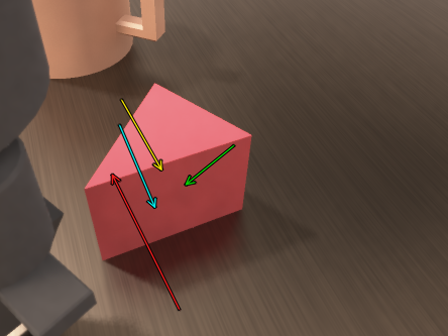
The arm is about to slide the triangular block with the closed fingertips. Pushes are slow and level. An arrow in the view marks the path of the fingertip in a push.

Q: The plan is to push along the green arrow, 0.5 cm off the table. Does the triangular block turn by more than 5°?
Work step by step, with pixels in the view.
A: The push goes from (233, 145) to (186, 184).
In the view, it goes mostly left.
The center of mass is at (168, 171). Projected to the push's height, it's at (169, 198).
The push's line passes through the center of mass.
Pushing left, through the center of mass, slides it with almost no turn.
Answer: No.
